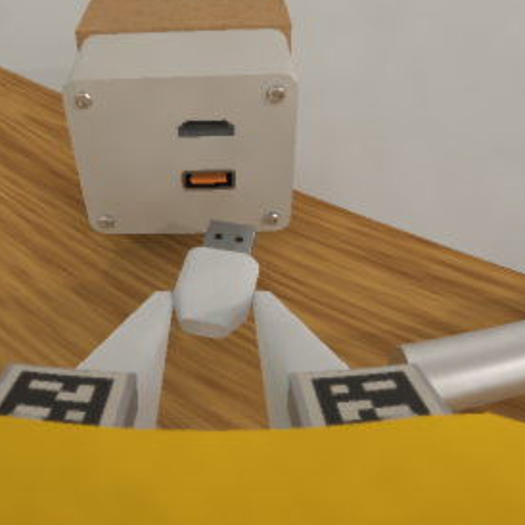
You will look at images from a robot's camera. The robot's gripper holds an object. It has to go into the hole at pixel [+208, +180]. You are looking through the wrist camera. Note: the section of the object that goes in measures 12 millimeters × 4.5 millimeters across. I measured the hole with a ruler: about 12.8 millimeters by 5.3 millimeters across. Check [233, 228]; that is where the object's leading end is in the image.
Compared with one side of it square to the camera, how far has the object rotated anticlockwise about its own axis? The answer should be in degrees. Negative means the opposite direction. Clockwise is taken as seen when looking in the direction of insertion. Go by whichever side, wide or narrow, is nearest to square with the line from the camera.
12
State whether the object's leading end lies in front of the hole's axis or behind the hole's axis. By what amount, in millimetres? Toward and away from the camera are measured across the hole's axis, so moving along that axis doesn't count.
5.5 mm behind
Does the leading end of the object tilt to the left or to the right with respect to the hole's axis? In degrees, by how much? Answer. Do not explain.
14° right
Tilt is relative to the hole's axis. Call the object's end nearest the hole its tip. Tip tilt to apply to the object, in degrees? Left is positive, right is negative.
+14°
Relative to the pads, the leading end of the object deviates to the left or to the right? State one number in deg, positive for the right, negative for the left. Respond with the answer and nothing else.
14
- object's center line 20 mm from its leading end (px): [215, 287]
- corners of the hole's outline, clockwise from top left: [184, 173], [232, 171], [232, 186], [185, 188]
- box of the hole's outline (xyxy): [184, 171, 232, 188]
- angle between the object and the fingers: 34°
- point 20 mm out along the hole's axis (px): [208, 233]
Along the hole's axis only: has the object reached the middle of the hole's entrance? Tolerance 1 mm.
no
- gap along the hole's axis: 13.0 mm
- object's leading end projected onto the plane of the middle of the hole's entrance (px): [232, 194]
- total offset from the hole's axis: 8.4 mm
